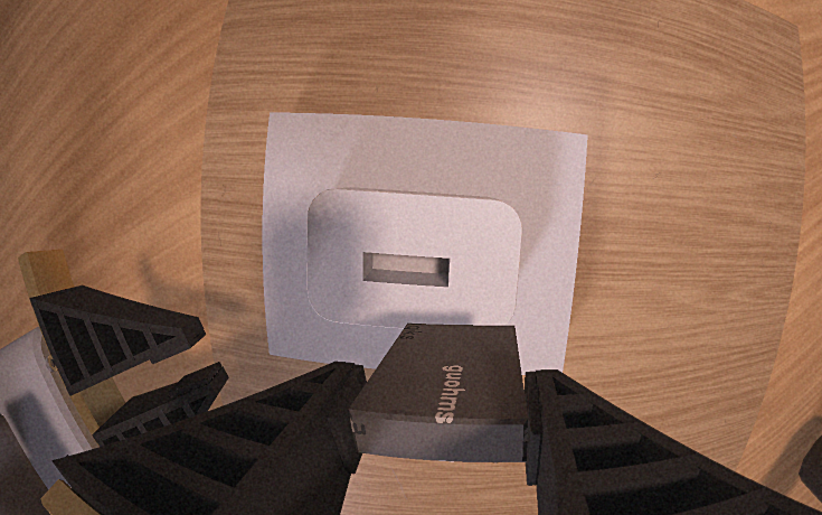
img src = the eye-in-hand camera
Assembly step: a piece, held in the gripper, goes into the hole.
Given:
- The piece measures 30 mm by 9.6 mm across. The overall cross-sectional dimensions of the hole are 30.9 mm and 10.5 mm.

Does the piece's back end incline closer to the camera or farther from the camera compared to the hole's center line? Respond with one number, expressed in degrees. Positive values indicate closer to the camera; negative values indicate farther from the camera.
1

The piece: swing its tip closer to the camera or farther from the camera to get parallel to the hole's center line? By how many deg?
1° closer

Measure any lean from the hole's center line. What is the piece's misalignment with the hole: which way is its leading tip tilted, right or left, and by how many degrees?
Right, 8 degrees

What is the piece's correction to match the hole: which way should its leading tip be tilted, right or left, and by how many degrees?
Left, 8 degrees

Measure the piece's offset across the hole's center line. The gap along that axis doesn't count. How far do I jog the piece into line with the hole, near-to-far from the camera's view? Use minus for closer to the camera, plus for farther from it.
-10.2 mm

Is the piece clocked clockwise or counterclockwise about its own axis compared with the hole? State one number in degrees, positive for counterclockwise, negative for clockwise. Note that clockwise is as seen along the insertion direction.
4

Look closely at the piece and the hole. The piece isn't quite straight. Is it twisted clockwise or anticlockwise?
anticlockwise

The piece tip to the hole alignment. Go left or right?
left

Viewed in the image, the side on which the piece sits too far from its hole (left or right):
Right
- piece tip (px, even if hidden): (461, 339)
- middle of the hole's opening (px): (405, 269)
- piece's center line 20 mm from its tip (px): (453, 370)
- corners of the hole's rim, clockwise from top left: (363, 252), (450, 258), (448, 287), (362, 280)

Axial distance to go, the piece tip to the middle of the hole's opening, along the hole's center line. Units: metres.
Unclear when looking along the axis: roughly 0.0200 to 0.0350 m. A look from the side would help.
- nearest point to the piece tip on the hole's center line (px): (394, 296)
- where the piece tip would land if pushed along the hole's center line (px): (457, 305)
